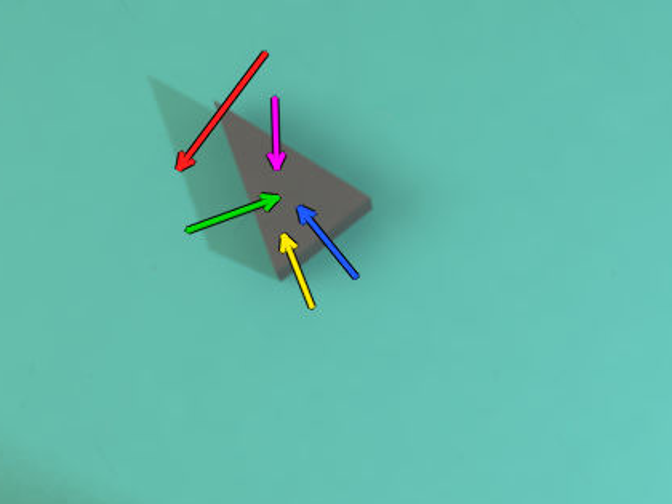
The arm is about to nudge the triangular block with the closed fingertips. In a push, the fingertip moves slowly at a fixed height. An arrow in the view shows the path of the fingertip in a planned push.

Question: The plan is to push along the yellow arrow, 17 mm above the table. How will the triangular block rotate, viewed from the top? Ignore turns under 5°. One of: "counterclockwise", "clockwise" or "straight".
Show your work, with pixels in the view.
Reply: The push goes from (311, 306) to (284, 236).
In the view, it goes mostly up.
The center of mass is at (288, 195).
The push's line passes left of the center of mass.
Pushing up, left of the center of mass, turns it clockwise.
Answer: clockwise
